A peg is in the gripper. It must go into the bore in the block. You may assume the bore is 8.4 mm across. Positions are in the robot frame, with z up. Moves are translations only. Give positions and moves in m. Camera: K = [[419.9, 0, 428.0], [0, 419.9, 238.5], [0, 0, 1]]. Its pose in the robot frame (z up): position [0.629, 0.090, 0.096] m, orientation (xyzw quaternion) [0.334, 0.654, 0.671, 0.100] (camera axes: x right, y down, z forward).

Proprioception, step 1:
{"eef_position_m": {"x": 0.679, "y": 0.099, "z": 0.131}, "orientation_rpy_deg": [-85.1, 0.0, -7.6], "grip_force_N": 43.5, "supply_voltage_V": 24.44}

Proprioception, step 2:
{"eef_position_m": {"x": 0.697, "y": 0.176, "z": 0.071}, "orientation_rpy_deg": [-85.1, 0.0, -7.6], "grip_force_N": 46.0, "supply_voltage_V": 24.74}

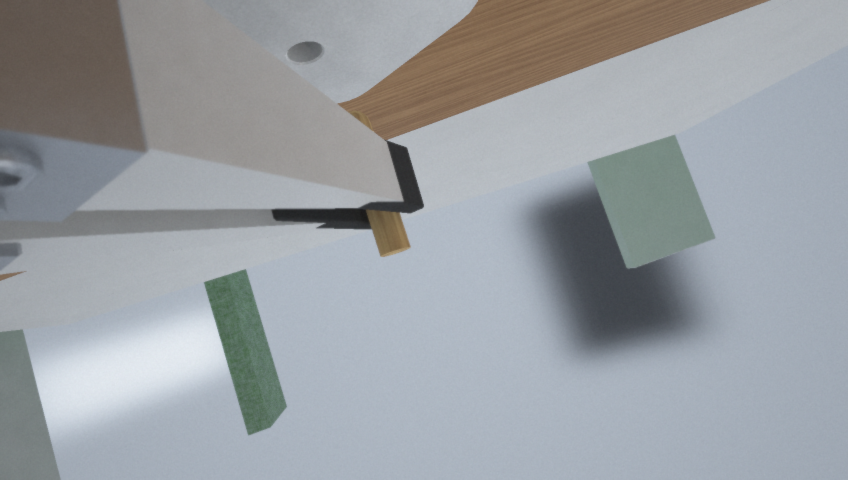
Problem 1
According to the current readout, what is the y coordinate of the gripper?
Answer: 0.176

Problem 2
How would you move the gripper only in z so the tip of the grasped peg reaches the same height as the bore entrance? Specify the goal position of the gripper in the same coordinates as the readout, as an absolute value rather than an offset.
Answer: {"x": 0.697, "y": 0.176, "z": 0.057}

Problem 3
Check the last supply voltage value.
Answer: 24.74 V
